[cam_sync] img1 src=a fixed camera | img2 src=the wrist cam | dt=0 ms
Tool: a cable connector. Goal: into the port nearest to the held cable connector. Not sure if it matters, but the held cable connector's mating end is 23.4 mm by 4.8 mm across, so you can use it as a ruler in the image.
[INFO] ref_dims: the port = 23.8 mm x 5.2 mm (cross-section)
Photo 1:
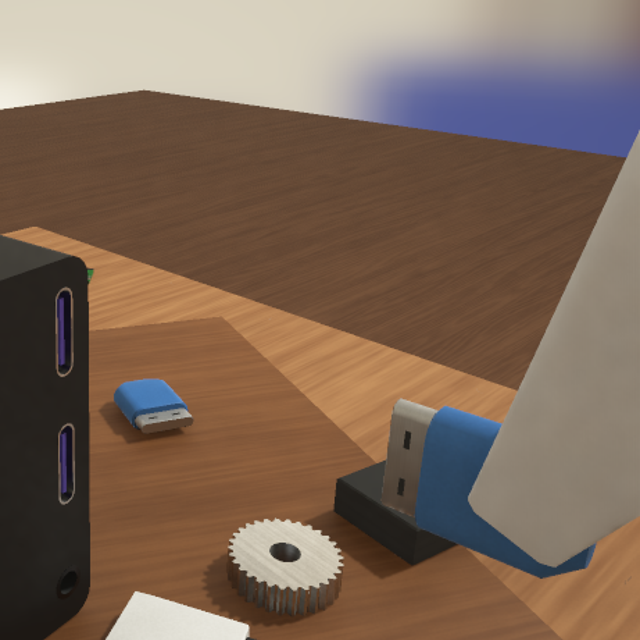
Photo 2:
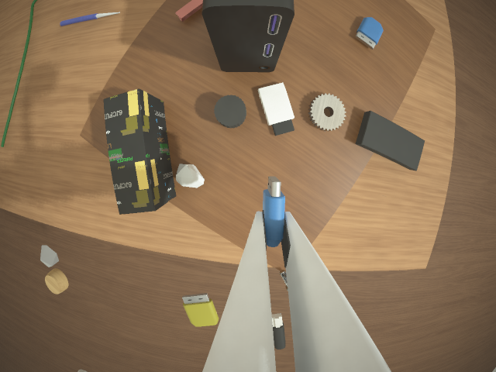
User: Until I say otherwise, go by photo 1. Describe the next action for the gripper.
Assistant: It's lined up and straight, so guide it straight in.
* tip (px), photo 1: (391, 452)
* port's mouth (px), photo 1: (64, 332)
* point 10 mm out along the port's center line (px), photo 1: (92, 343)
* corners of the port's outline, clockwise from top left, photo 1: (56, 293), (70, 288), (71, 370), (58, 376)
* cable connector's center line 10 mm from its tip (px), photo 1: (442, 470)
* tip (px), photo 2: (274, 178)
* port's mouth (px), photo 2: (274, 25)
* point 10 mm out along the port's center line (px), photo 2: (274, 39)
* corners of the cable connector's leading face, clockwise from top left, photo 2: (267, 176), (275, 176), (281, 181), (271, 181)
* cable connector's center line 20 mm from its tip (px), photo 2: (272, 214)
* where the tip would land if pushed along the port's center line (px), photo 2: (274, 25)
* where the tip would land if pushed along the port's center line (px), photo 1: (64, 332)
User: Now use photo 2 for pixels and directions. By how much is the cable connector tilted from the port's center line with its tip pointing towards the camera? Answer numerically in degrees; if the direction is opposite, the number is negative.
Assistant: 0
